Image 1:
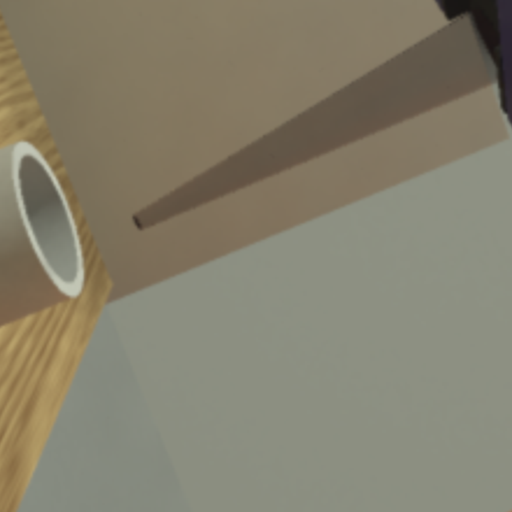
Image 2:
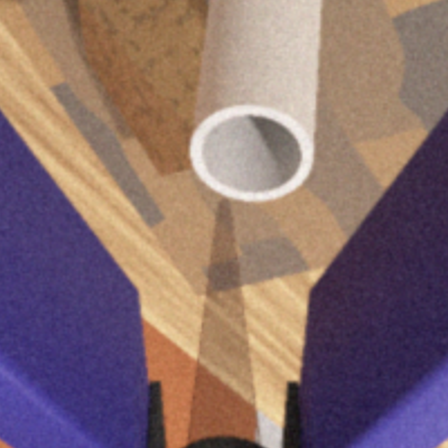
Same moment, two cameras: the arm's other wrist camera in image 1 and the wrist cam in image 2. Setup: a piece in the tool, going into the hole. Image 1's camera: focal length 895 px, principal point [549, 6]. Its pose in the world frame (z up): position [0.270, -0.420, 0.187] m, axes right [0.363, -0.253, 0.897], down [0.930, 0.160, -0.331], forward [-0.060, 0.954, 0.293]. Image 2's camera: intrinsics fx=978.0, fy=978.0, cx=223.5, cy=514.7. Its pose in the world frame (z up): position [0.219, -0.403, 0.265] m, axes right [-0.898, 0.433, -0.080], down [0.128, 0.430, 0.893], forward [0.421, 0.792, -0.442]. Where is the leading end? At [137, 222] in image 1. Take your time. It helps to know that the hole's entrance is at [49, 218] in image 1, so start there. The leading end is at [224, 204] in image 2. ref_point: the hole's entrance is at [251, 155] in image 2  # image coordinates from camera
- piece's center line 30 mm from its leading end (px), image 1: [395, 91]
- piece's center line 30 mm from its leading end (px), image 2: [224, 377]
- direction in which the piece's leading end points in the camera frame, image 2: [0.00, -0.86, 0.51]
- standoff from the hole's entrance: 7 mm
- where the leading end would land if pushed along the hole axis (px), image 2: [228, 164]
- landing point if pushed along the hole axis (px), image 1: [62, 251]

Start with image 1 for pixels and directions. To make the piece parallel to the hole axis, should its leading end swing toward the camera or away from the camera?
toward

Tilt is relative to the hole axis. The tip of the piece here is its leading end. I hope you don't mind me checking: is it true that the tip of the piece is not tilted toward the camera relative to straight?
Yes

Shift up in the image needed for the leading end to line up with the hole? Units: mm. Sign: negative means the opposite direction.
+4

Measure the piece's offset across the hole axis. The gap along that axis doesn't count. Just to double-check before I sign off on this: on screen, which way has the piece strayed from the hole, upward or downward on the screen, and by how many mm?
Downward, 4 mm

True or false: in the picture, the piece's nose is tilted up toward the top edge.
False

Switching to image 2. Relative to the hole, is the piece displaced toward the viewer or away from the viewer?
Away from the viewer

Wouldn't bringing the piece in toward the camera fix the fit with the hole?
Yes
